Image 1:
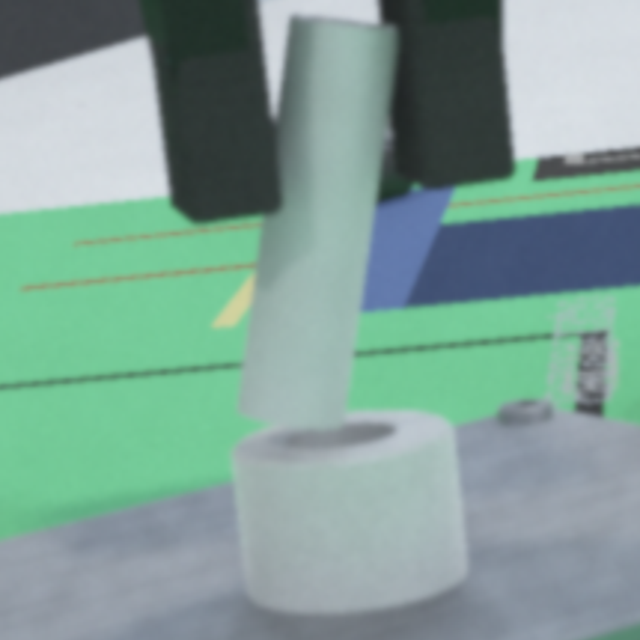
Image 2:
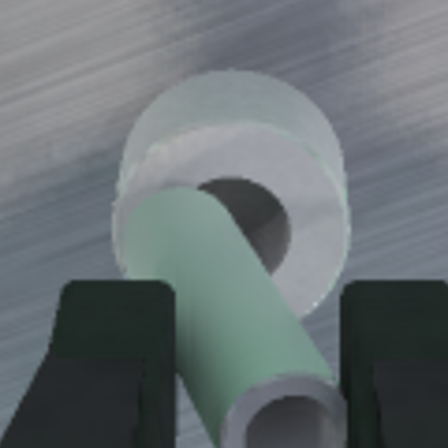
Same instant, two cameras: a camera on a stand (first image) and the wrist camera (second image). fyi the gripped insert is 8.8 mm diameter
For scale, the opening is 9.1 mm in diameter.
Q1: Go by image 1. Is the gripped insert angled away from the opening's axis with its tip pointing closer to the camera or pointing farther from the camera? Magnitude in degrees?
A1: Closer, 2°
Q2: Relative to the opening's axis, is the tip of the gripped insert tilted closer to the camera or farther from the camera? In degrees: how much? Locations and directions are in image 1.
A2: Closer, 2°
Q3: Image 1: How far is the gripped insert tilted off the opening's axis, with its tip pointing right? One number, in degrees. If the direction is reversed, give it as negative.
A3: -14
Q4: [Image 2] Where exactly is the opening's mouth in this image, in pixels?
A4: (230, 233)
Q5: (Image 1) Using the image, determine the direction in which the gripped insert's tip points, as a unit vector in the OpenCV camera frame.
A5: [-0.13, 0.97, 0.21]
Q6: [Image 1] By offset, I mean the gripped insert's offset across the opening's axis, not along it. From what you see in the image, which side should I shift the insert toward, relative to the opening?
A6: The right
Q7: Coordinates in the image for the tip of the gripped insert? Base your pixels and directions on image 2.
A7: (178, 242)
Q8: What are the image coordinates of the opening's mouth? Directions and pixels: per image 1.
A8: (341, 435)
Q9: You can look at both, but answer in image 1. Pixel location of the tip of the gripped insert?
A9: (290, 417)
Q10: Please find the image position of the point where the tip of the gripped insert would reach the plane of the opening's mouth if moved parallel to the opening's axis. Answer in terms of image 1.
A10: (293, 442)
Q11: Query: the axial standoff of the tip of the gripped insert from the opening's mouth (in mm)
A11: 2.1 mm
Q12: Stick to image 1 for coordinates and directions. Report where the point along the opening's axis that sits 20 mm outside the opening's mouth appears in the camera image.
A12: (313, 191)
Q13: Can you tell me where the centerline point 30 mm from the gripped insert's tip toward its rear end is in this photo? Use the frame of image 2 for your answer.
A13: (281, 423)
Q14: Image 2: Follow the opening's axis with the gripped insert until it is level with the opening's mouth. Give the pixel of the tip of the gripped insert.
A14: (179, 231)
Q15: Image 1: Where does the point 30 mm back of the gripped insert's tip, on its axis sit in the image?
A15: (341, 44)
